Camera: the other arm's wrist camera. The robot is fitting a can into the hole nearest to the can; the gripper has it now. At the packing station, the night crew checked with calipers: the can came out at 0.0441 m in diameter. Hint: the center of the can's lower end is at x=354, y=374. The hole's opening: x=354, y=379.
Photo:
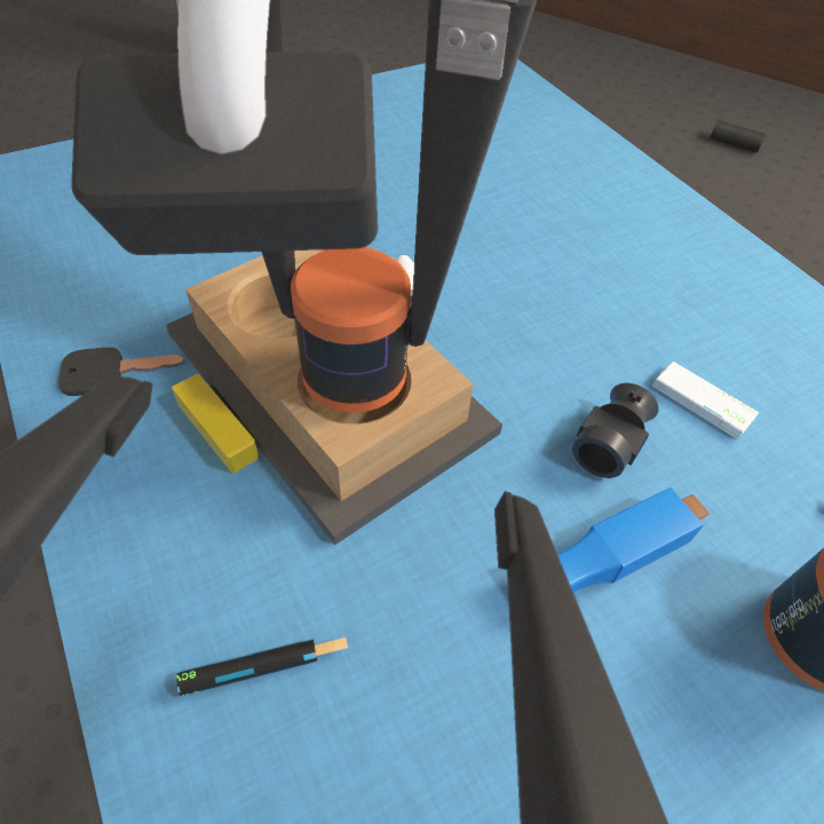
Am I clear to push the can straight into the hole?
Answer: Yes. It's lined up and straight, so slide it straight in.
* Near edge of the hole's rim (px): x=356, y=420
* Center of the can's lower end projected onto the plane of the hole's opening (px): x=354, y=378
